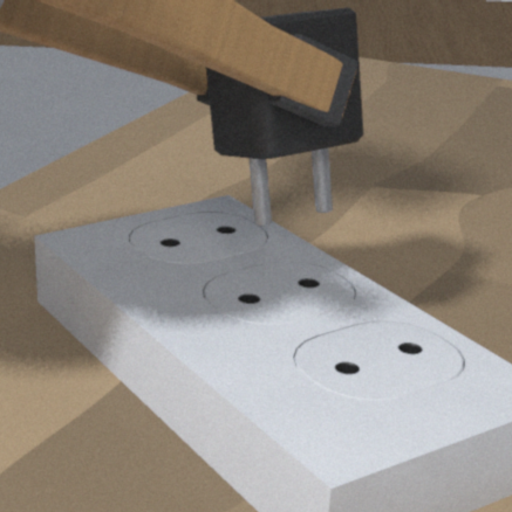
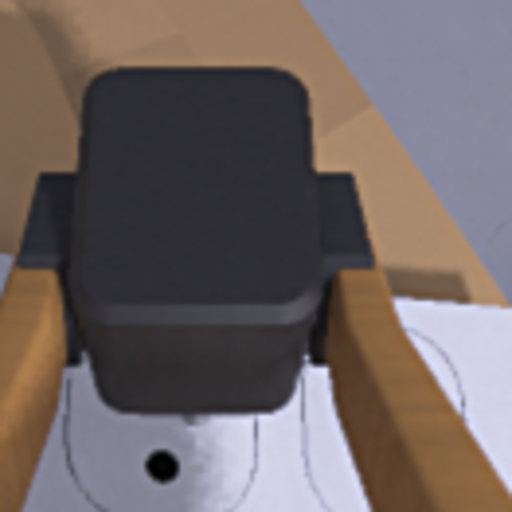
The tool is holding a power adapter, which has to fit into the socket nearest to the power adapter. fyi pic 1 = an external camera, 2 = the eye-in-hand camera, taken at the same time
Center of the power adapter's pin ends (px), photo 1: (294, 218)
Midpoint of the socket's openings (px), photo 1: (279, 290)
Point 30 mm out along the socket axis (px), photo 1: (286, 182)
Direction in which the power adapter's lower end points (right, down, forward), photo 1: [0.11, 0.95, 0.29]
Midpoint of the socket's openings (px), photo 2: (163, 411)
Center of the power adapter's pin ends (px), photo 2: (196, 353)
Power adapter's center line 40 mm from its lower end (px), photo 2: (196, 223)
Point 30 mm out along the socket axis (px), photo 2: (211, 347)
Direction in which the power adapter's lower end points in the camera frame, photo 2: [0.00, 0.55, 0.83]
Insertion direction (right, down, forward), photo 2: [-0.25, 0.53, 0.81]
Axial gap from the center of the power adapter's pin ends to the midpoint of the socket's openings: 20.1 mm
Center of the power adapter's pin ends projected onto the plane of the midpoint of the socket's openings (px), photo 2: (165, 395)
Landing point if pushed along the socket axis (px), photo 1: (289, 289)

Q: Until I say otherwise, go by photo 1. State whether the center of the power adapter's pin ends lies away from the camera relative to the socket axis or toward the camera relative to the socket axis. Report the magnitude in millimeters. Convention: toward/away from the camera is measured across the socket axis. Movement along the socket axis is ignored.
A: Away, 1.5 mm

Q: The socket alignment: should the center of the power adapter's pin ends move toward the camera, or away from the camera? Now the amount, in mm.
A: Toward, 1.5 mm

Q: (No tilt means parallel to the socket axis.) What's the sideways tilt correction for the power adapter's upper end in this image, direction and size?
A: Right, 8.6°

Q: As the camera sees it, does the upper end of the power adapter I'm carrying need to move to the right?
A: Yes

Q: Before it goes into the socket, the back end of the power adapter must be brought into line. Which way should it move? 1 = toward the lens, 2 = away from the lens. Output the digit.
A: 1

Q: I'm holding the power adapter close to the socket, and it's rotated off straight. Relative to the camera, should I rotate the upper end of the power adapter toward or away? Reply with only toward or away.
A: toward

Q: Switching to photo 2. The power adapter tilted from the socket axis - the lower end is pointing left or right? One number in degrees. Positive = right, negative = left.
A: 14.6

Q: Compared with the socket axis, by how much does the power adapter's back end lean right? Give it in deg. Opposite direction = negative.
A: -14.6
